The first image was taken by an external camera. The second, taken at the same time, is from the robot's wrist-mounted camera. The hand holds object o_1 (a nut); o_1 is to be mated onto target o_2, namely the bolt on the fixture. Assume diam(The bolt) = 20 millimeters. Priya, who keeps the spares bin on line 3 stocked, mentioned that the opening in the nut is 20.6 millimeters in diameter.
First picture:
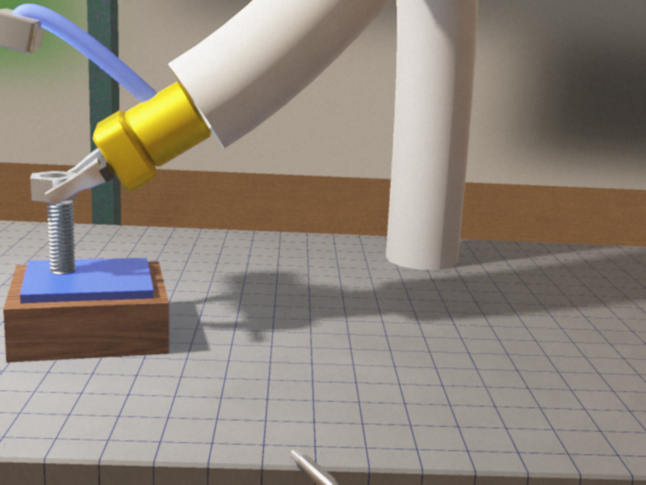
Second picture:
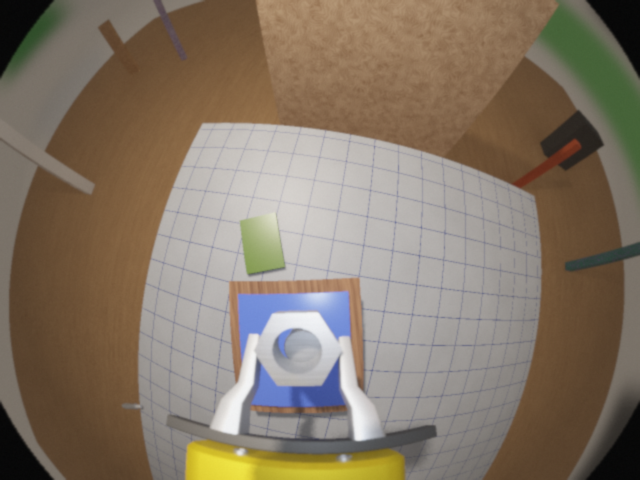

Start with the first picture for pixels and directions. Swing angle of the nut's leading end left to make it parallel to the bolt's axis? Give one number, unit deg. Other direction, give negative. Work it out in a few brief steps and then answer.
Leading end at (54, 197)
10 mm back along its center line: (54, 184)
If it were straight, that would be at (54, 184)
The difference has a component of 0.2 px left
At about 1.39 px/mm, that's 0.2 / 1.39 = 0.1 mm
Its tail end leans asin(0.1 / 10) = 1° that way, so its leading end points right
Answer: 1
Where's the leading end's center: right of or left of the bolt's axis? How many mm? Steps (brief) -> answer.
Leading end at (54, 197), bolt at (60, 201)
Gap along the axis ≈ 3.5 mm
Pushed straight on, it lands at (54, 202)
Its miss has a component of 5.4 px left
Scale that way ≈ 1.38 px/mm
Offset = 5.4 / 1.38 = 3.9 mm
Answer: 3.9 mm left
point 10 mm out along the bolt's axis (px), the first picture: (59, 188)
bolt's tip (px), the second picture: (302, 348)
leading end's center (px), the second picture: (299, 342)
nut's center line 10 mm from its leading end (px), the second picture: (298, 347)
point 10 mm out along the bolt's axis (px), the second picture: (301, 353)
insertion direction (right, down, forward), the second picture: [-0.01, 0.23, 0.97]
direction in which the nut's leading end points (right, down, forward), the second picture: [-0.02, 0.24, 0.97]
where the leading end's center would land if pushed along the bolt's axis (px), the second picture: (300, 341)
